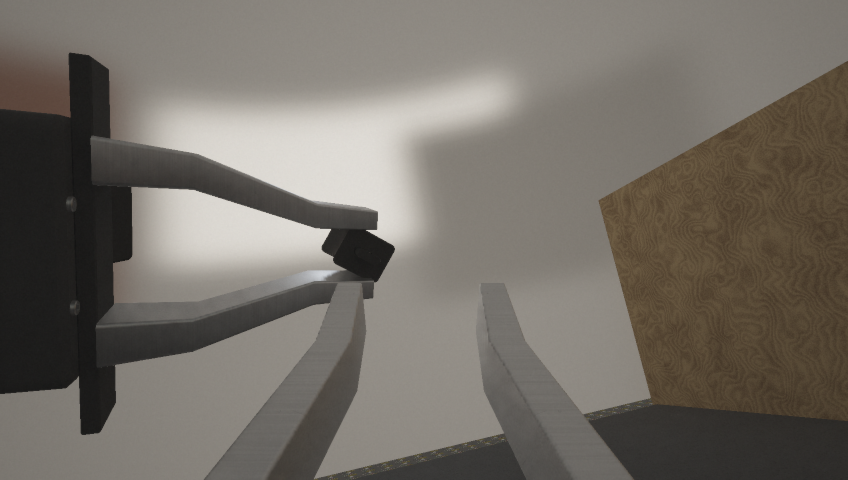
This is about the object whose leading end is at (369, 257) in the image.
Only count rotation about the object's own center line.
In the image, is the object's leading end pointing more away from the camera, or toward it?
toward

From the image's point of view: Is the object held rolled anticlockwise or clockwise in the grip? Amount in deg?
clockwise, 27°
